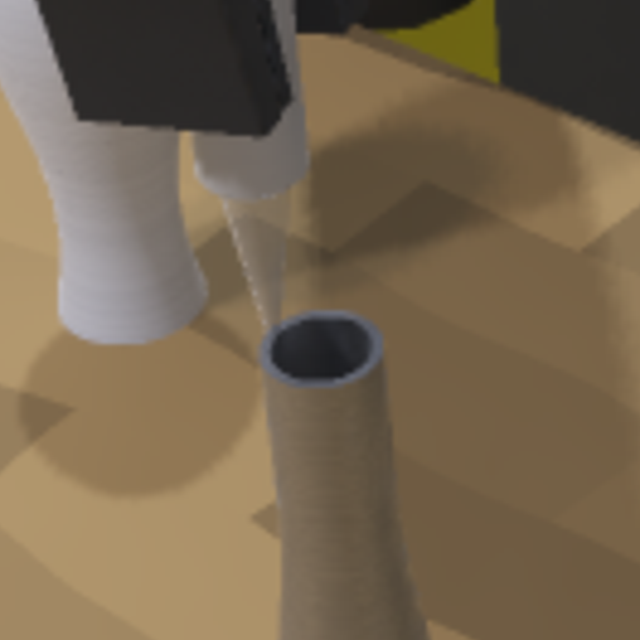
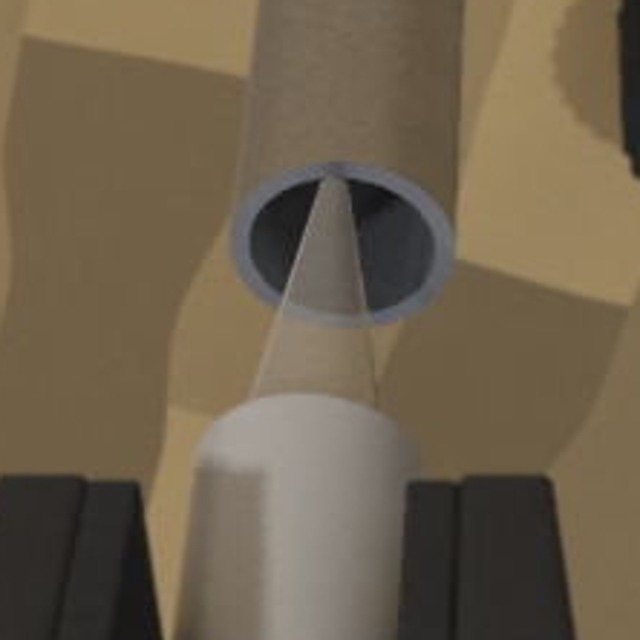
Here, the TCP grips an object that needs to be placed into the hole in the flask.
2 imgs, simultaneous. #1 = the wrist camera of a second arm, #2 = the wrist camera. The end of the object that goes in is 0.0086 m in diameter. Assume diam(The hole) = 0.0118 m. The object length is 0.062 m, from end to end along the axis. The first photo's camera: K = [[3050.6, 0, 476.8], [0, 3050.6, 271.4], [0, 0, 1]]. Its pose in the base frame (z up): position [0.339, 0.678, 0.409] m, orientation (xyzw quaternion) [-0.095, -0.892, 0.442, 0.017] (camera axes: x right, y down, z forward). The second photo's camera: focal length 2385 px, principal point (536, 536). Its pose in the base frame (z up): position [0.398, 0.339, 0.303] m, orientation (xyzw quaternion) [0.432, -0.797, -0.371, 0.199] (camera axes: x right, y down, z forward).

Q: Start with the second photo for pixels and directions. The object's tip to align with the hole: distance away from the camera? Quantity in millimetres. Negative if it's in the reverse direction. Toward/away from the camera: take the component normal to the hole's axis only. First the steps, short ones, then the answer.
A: The second photo: tip at (334, 188), hole at (342, 248)
The first photo: tip at (272, 330), hole at (321, 348)
Let g be the gap along the axis, d the offset away from the second photo's camera, and s the offset to the right in the second photo
s ≈ -0.8 mm
In the second photo it looks -3.6 mm out along the axis: 0.68 g + 0.73 d = -3.6
In the first photo it looks 2.7 mm out along the axis: 0.78 g - 0.37 d + 0.51 s = 2.7
Solving: g = 1.1 mm, d = -6.0 mm
Final answer: 6.0

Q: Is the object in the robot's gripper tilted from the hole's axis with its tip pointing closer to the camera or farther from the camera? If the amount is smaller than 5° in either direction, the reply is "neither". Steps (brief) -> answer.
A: Tip at (334, 188)
30 mm back along its center line: (302, 567)
If it were straight, that would be at (302, 567)
The difference has a component of 0.0 px farther from the camera
At about 11.92 px/mm, that's 0.0 / 11.92 = 0.0 mm
Its back end leans asin(0.0 / 30) = 0° that way
Final answer: neither
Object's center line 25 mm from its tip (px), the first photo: (251, 152)
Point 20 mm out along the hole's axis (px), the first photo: (306, 207)
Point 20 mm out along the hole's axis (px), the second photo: (323, 485)
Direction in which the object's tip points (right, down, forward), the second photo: [0.00, -0.76, 0.64]
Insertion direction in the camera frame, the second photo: [0.00, -0.76, 0.64]
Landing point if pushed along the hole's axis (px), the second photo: (335, 175)
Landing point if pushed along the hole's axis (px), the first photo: (273, 338)
